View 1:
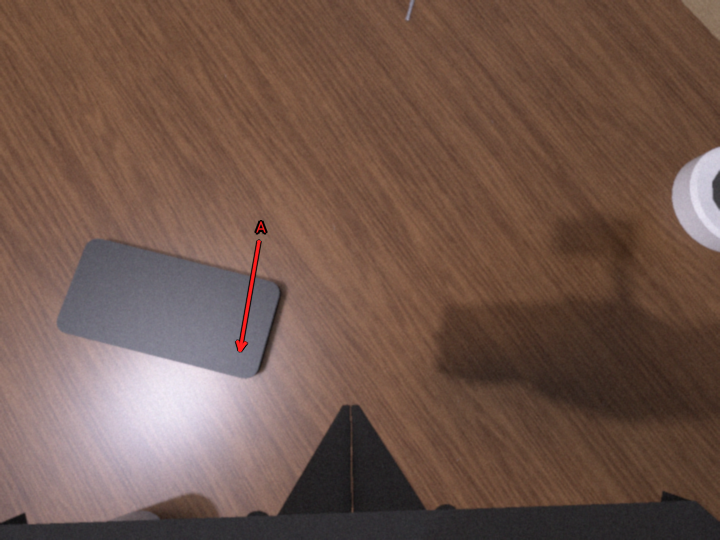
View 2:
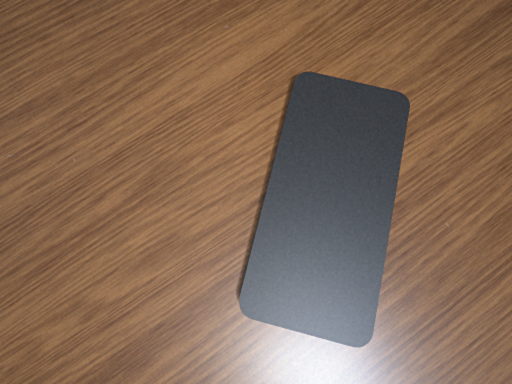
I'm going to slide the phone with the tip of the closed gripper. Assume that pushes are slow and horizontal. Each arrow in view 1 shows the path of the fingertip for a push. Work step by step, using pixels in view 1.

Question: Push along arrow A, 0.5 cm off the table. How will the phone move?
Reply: Center of mass: (172, 307)
Path: (259, 241) to (240, 350)
Looking along the push, its line passes 5.8 cm left of the center of mass.
Pushing on the left turns it clockwise.
Answer: It slides, and turns clockwise by about 35° (seen from above).
